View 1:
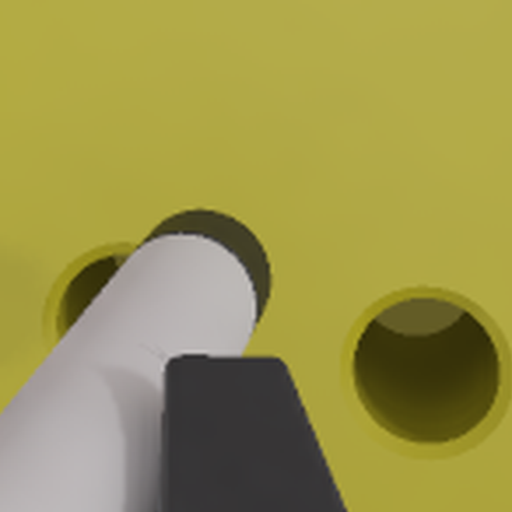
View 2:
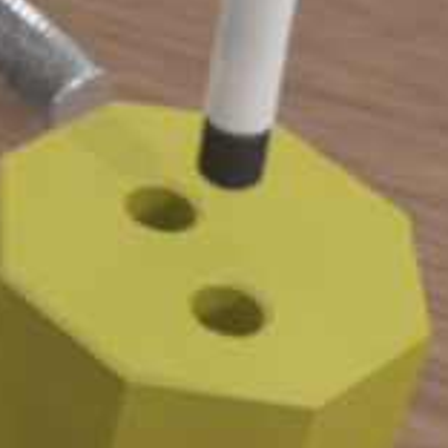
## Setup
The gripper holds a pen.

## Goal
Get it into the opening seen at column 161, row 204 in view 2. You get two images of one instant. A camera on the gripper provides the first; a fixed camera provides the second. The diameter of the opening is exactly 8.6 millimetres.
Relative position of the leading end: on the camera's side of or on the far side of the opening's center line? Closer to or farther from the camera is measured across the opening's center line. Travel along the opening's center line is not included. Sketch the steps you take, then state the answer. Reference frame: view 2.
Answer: Leading end at (228,176), opening at (161,204)
Gap along the axis ≈ 7.5 mm
Pushed straight in, it lands at (215,224)
Its miss has a component of 4.2 px towards the camera
Scale that way ≈ 5.27 px/mm
Offset = 4.2 / 5.27 = 0.8 mm
Answer: Camera's side
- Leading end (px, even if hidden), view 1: (204,274)
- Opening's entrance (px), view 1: (126,327)
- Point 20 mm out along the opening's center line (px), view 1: (95,391)
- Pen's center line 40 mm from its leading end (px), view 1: (88,449)
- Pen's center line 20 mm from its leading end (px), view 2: (251,35)
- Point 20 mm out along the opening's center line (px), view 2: (194,73)
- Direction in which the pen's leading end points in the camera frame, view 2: [-0.01, 0.86, 0.51]
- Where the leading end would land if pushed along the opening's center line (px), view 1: (211,255)
